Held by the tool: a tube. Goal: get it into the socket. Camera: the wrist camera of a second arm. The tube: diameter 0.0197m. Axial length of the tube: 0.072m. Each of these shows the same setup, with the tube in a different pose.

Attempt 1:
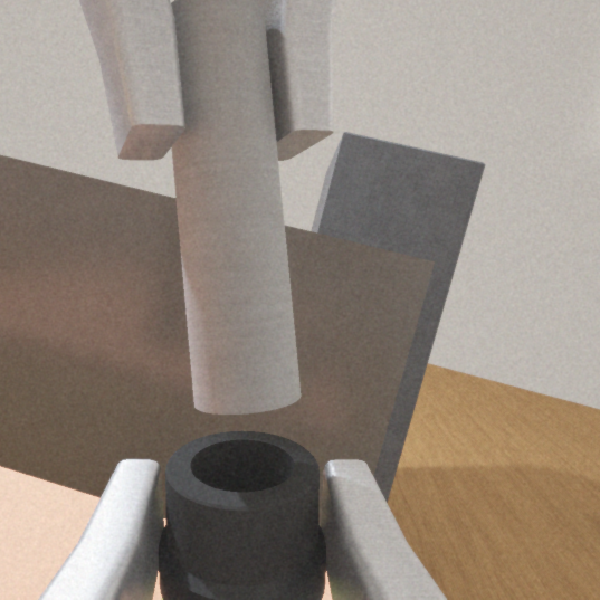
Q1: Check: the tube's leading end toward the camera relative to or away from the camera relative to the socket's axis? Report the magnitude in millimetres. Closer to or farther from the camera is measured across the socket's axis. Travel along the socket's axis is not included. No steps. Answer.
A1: 3.2 mm toward

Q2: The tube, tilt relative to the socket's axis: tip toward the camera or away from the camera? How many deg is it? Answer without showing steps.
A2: 7.1° toward
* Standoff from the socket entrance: 14.0 mm

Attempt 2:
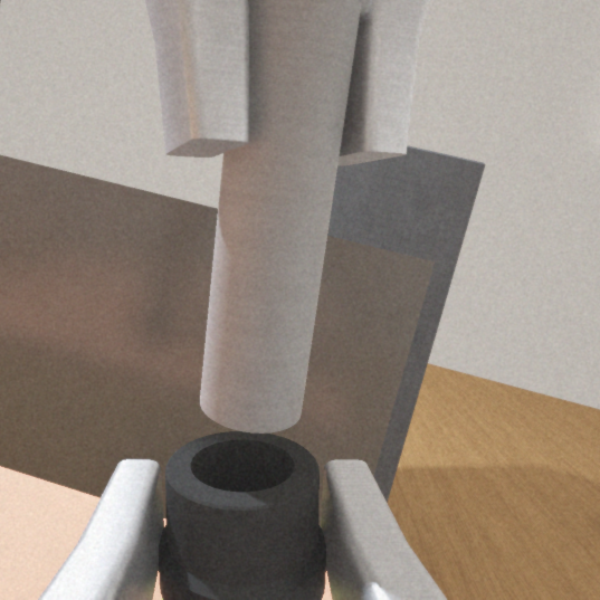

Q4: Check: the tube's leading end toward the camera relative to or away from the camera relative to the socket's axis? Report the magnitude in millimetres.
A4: 0.9 mm away

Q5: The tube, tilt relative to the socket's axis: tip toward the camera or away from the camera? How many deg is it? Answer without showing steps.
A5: 7.4° away
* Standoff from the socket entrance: 11.4 mm
